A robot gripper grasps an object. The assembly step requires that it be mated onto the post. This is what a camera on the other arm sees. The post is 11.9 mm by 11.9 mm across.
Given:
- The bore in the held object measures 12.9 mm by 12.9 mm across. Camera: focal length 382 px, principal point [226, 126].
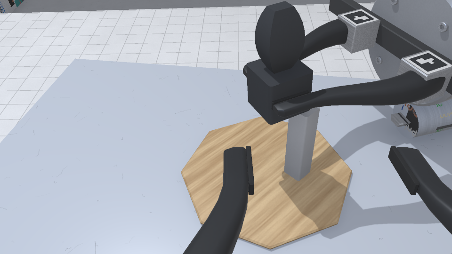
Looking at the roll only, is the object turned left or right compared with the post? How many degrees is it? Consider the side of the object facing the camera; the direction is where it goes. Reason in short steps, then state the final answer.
Across its leading end, its midline runs from [257, 112] to [297, 98]
Matched to the post, that would run from [262, 116] to [293, 95]
So it's rolled about 17° left
So: 17° left
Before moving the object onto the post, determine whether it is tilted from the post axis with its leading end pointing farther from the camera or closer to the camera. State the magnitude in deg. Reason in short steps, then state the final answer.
Leading end at [278, 105]
50 mm back along its center line: [280, 13]
If it were straight, that would be at [283, 14]
The difference has a component of 1.1 px farther from the camera
At about 1.06 px/mm, that's 1.1 / 1.06 = 1.0 mm
Its top leans asin(1.0 / 50) = 1° that way, so its leading end points closer to the camera
So: 1° closer
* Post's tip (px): [304, 107]
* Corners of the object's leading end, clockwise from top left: [246, 100], [285, 87], [311, 110], [270, 126]
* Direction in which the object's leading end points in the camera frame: [0.07, 0.76, 0.65]
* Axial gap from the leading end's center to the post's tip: 1.2 mm
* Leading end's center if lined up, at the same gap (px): [305, 105]
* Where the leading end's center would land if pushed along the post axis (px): [278, 107]
